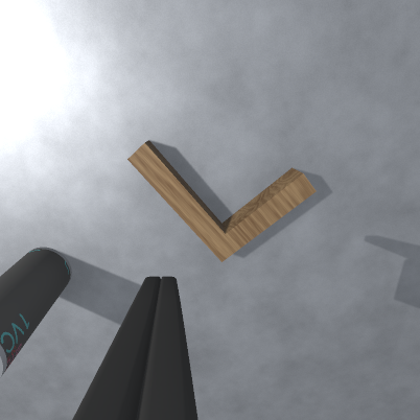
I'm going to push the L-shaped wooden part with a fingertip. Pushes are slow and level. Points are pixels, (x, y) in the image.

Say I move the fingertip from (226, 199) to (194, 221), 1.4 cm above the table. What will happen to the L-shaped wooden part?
It slides along with almost no turn.
